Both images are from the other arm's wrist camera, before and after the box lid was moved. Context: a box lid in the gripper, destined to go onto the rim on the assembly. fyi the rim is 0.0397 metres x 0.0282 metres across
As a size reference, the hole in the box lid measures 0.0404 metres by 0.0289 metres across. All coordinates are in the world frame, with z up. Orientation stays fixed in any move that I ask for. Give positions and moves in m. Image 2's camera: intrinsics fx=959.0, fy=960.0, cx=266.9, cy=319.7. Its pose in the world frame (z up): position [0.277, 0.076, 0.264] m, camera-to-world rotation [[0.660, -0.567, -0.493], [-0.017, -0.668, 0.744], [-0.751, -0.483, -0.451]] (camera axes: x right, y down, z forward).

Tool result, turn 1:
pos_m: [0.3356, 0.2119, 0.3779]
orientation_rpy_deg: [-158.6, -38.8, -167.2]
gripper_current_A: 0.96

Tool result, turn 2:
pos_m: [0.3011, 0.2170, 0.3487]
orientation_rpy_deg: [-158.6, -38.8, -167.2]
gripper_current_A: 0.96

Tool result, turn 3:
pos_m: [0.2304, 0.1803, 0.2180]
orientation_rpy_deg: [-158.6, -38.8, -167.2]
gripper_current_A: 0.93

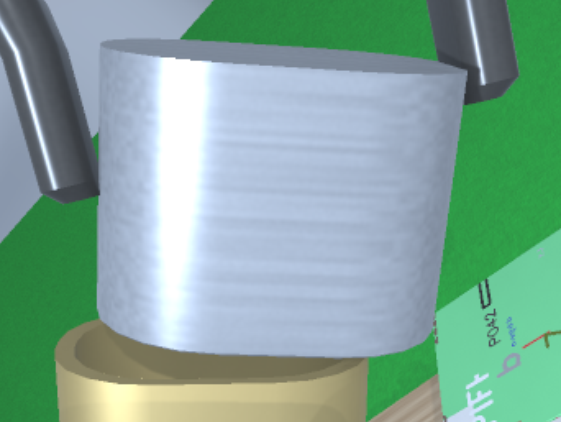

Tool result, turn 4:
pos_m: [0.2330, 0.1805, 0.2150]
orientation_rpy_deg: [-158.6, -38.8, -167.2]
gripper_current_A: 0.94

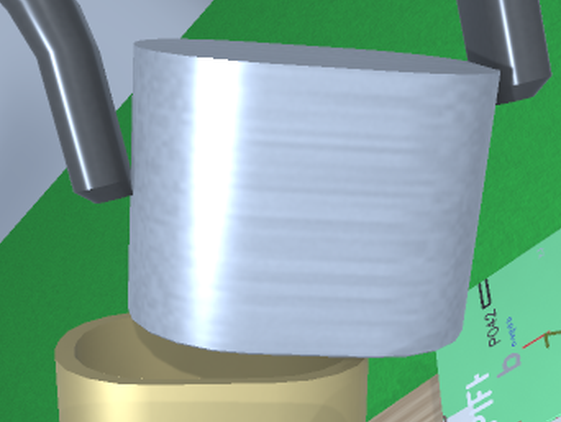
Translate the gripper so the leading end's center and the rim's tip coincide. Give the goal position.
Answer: [0.2267, 0.1733, 0.2238]
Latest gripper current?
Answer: 0.94 A
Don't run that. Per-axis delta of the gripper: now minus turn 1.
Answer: [-0.1026, -0.0314, -0.1629]
